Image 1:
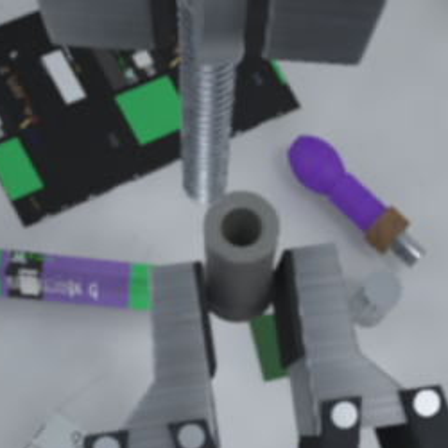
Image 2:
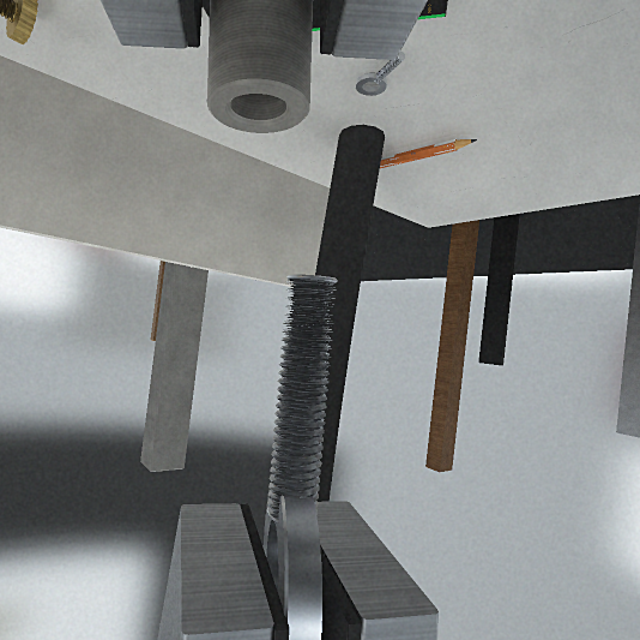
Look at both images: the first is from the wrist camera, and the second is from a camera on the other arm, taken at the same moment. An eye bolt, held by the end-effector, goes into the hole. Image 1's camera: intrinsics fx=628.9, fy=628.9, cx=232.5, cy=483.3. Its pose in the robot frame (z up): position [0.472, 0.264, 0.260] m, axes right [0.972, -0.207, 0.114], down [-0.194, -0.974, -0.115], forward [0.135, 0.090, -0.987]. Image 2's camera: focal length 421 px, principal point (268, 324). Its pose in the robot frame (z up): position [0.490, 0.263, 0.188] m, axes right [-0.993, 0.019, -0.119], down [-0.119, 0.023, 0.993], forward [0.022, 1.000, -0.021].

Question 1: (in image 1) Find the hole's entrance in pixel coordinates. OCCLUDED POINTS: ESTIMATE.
(241, 225)
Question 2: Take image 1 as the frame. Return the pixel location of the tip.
(204, 186)
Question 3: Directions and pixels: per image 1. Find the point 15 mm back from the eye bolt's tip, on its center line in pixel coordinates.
(207, 98)
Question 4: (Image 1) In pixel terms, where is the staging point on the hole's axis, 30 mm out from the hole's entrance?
(250, 94)
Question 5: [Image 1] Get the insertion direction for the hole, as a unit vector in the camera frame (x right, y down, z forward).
[-0.02, 0.12, 0.99]
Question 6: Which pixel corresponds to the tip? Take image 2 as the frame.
(312, 276)
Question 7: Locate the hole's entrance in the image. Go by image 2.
(258, 111)
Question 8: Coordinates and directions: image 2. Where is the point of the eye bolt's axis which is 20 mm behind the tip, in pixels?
(297, 448)
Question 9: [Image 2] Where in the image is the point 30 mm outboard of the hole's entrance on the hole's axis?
(251, 347)
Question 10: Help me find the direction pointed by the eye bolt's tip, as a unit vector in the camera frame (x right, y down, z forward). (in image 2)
[0.08, -1.00, -0.05]
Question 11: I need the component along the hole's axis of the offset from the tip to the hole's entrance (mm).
21.4
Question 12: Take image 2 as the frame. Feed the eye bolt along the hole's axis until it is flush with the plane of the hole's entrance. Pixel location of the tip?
(317, 89)
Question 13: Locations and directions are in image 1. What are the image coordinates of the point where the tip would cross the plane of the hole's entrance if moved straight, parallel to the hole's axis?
(207, 261)
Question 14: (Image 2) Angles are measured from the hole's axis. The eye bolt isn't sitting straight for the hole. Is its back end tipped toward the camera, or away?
Away
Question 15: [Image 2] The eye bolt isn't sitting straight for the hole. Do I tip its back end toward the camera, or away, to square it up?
Toward
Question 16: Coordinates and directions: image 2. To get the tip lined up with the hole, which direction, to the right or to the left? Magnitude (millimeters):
7.0 mm left
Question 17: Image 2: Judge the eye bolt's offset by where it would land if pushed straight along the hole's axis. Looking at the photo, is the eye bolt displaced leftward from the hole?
No
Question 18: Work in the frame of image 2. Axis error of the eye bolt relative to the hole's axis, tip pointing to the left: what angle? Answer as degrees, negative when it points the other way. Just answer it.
-3
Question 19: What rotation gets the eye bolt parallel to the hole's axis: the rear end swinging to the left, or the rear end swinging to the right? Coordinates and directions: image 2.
Right
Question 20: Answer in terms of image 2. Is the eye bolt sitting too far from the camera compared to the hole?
No
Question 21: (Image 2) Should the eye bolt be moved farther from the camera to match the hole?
Yes
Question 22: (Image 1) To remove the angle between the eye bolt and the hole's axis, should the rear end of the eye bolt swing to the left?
Yes
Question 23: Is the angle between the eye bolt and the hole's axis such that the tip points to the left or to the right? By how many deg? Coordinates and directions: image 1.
2° left
